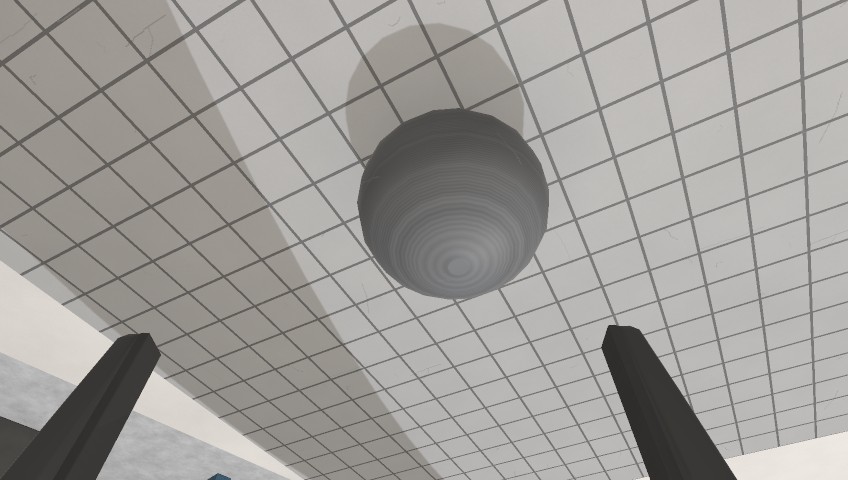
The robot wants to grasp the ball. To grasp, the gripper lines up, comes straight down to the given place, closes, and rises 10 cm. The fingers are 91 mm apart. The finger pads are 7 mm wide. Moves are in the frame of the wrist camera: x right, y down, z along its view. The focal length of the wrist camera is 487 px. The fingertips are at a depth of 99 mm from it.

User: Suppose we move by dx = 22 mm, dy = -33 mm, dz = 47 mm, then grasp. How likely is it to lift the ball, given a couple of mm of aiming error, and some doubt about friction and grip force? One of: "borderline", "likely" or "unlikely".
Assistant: borderline
